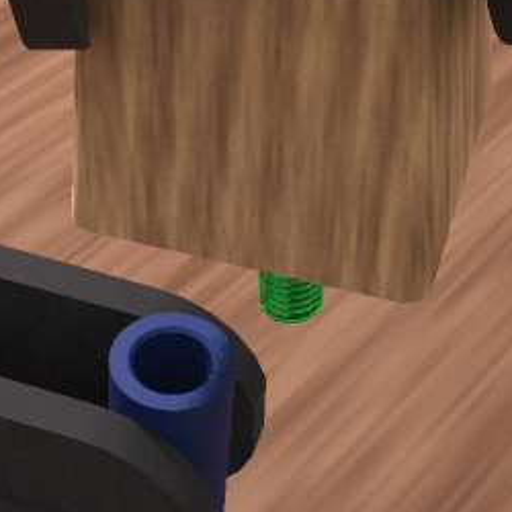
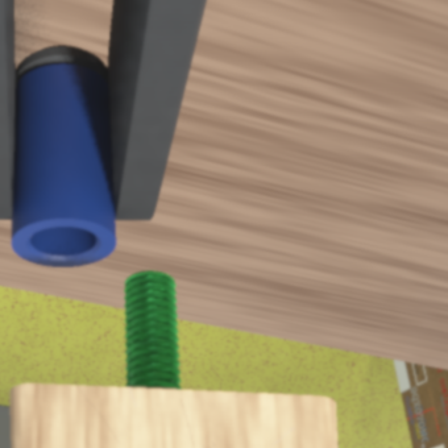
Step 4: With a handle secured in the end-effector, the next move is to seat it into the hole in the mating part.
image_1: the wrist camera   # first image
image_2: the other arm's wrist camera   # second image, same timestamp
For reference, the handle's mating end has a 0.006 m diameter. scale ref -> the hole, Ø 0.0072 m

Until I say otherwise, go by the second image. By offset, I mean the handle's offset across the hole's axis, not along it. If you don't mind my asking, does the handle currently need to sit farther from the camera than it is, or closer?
closer
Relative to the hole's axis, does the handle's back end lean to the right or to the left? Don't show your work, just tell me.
left
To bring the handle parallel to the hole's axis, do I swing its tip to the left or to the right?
left
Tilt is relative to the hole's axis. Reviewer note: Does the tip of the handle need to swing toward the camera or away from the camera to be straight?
The tip needs to swing 4° toward the camera.
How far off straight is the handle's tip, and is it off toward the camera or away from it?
4°, away from the camera
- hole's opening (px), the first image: (172, 359)
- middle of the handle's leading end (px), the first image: (290, 301)
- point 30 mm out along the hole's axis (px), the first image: (183, 95)
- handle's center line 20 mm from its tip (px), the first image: (292, 137)
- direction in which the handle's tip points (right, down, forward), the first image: [0.02, 0.81, 0.59]
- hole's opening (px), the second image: (63, 244)
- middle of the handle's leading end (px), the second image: (149, 282)
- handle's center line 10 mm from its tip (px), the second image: (152, 363)
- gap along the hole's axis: 0.6 mm
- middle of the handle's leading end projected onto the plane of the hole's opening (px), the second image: (149, 277)
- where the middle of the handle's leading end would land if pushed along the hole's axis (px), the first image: (290, 306)
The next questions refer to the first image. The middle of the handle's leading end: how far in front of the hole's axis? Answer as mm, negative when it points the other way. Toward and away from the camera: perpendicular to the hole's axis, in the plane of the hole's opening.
-7.6
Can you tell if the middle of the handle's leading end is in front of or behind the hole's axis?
behind
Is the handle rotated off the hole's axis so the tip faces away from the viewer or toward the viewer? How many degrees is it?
away, 1 degree
